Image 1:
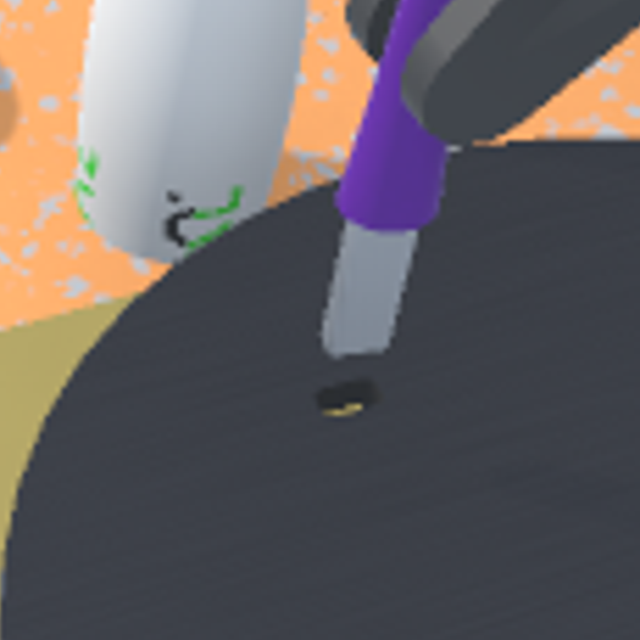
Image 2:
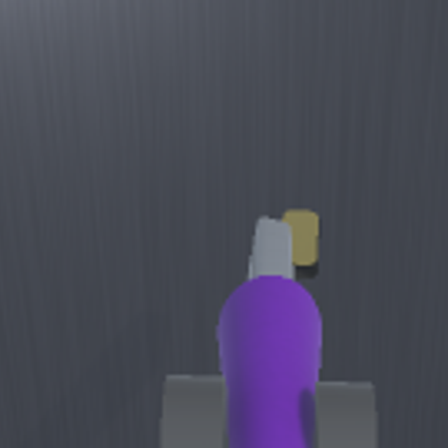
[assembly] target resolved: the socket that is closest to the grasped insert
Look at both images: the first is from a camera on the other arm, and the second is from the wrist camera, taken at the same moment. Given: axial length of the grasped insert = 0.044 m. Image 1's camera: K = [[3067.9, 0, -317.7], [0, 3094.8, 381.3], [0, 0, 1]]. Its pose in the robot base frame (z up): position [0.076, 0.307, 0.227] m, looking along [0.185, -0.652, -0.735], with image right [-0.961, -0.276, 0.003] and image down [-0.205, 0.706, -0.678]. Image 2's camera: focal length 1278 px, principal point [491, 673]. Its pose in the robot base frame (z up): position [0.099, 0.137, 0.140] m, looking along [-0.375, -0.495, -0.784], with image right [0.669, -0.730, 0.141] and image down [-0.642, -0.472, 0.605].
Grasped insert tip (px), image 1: [354, 341]
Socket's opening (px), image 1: [348, 396]
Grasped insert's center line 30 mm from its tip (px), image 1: [416, 80]
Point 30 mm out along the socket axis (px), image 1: [407, 151]
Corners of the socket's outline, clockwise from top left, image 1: [309, 392], [370, 375], [388, 400], [327, 418]
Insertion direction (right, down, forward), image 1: [0.00, 0.68, 0.74]
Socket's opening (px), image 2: [300, 245]
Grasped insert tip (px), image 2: [269, 252]
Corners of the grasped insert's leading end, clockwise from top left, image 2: [258, 214], [292, 222], [279, 288], [246, 281]
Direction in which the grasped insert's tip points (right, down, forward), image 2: [-0.14, -0.61, 0.78]
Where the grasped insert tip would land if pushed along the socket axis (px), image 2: [268, 209]
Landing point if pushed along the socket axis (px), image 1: [334, 428]
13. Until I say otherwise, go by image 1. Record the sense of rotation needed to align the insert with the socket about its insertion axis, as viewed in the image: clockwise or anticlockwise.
anticlockwise
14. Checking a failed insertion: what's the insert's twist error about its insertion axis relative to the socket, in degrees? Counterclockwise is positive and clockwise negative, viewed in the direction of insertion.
-10°
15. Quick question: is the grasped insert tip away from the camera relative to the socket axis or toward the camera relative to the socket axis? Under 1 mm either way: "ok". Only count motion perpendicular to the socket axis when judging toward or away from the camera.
Toward
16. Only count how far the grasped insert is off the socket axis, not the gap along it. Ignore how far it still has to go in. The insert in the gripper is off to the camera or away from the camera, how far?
To the camera, 4 mm.
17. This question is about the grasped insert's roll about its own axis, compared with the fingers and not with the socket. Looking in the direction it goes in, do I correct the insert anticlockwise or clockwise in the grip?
anticlockwise
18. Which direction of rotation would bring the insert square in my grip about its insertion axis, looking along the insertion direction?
Counterclockwise
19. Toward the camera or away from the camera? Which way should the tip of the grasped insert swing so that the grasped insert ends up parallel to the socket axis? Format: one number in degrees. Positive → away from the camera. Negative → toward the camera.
0
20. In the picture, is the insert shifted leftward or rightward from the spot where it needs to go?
It's shifted leftward.
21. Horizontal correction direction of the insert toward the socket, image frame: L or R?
R
